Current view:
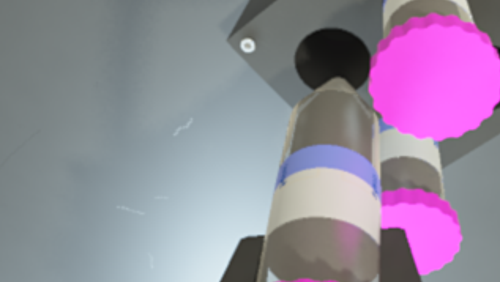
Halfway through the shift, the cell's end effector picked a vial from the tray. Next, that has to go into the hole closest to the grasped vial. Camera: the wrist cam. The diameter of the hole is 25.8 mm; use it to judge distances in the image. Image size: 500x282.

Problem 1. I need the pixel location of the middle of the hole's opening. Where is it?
(332, 62)
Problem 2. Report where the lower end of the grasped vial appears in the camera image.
(338, 86)
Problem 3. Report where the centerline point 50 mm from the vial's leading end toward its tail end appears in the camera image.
(327, 196)
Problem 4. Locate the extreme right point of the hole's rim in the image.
(371, 69)
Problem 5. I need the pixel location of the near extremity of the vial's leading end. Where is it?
(339, 78)
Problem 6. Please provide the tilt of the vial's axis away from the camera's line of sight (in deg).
31 degrees
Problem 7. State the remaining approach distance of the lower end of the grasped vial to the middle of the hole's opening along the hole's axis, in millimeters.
14.1 mm
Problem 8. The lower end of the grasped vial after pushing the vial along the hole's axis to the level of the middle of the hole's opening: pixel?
(341, 64)
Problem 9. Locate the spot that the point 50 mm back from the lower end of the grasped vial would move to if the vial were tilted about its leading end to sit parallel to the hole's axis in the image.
(323, 197)
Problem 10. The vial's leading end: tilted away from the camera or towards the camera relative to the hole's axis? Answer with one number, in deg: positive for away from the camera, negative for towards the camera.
1
